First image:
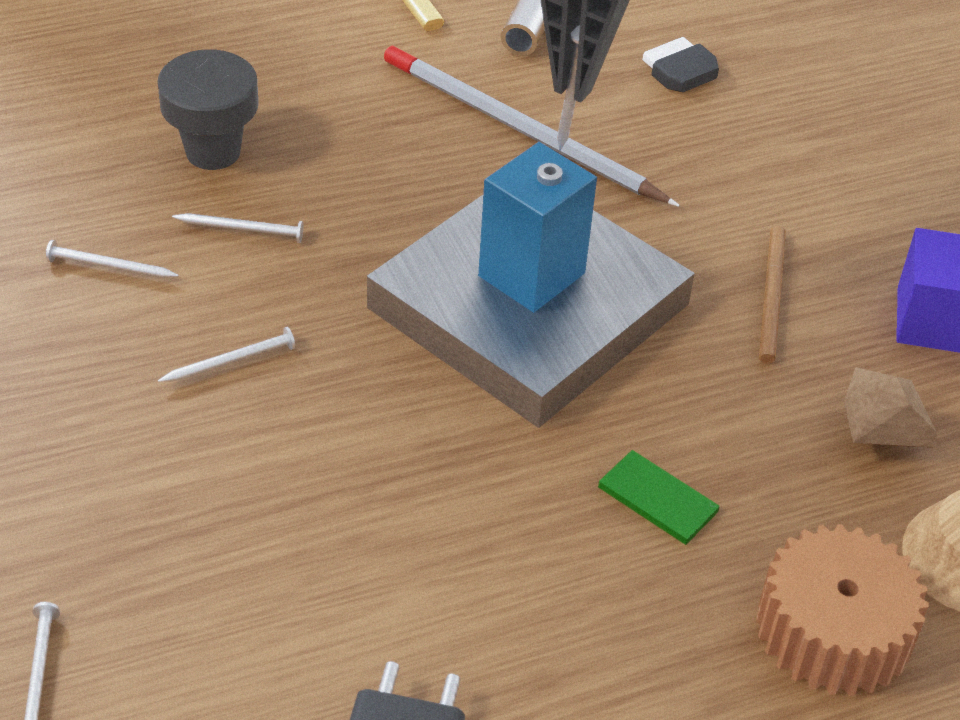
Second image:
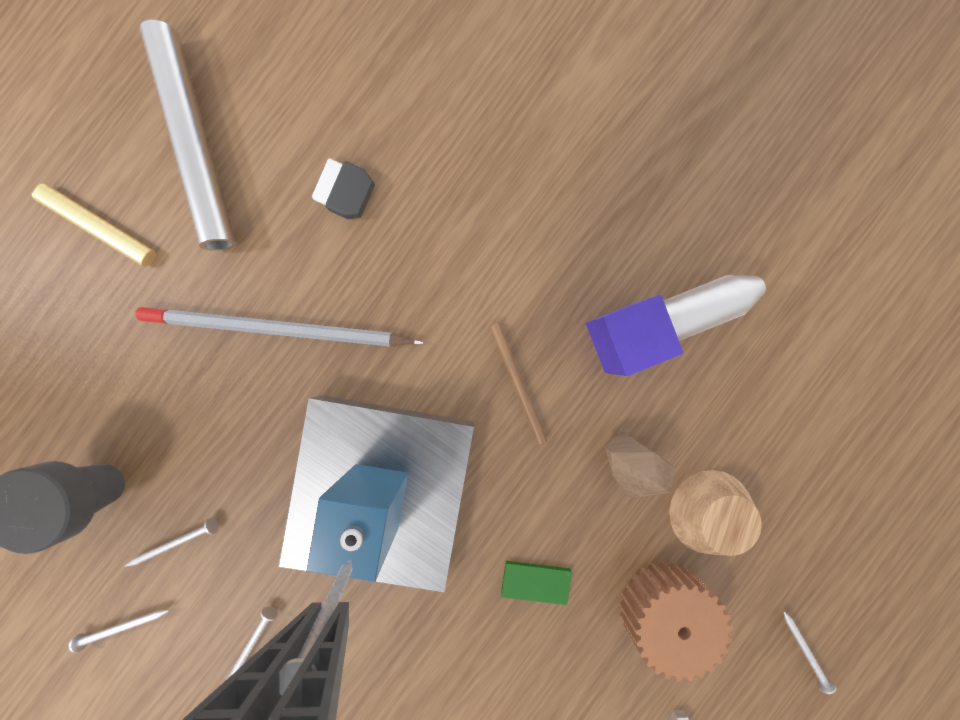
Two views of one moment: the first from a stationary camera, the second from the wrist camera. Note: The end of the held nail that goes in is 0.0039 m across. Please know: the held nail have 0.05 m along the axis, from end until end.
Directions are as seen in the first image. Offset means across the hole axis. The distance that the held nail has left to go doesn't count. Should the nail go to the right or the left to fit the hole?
It should go to the left.

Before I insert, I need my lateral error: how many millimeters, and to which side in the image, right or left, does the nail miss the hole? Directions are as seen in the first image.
3 mm, right

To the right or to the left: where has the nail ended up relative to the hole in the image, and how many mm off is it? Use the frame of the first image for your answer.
To the right, 3 mm

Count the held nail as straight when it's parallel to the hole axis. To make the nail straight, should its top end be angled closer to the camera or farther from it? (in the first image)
It should be angled farther from the camera.

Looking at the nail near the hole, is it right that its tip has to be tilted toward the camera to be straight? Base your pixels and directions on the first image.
Yes

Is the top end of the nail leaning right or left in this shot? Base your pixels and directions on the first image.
Right.

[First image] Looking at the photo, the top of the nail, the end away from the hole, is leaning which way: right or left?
right

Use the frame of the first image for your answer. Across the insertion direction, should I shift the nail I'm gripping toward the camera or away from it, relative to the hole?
I should shift it away from the camera.
